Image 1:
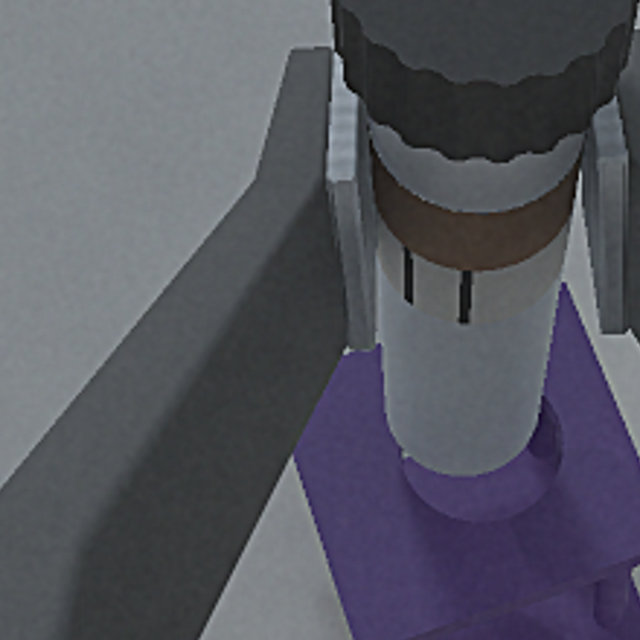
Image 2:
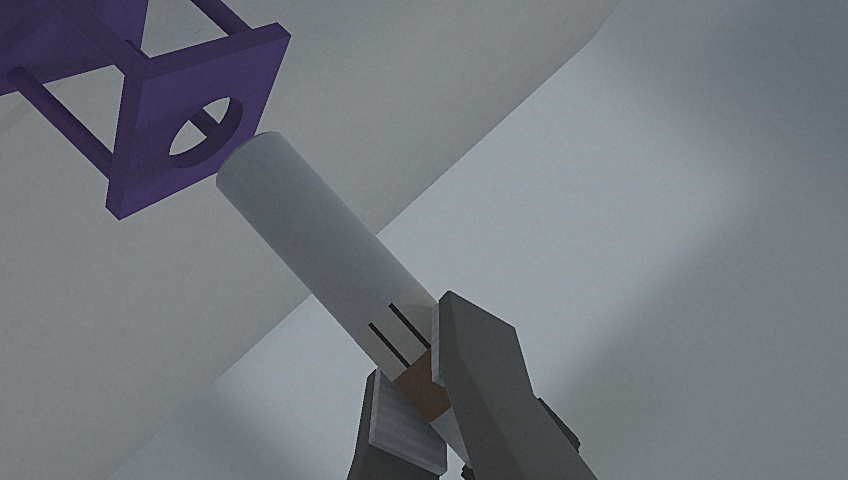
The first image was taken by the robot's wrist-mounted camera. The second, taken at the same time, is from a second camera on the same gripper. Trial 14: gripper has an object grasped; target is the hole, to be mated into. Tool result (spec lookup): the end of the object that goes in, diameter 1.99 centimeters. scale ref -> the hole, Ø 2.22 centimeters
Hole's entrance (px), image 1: (481,444)
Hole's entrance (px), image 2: (207,133)
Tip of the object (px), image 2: (247,158)
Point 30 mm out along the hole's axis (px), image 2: (295,217)
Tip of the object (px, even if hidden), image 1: (462,405)
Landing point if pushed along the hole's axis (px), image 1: (465,439)
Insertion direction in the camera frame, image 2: [-0.73, -0.68, 0.09]
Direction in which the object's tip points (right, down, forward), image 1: [-0.07, 0.40, 0.91]
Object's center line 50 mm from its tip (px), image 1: (471,233)
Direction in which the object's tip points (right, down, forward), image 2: [-0.68, -0.73, 0.10]
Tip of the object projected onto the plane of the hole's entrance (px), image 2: (213,126)

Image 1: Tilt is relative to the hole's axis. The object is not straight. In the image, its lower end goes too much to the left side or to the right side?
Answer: left

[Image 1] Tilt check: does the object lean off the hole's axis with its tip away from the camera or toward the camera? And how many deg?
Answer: Away, 2.3°
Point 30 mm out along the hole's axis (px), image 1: (474,352)

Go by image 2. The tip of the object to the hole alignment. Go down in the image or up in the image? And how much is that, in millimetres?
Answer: Down, 2 mm

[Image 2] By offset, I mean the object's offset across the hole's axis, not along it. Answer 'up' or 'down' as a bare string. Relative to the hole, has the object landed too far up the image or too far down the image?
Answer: up
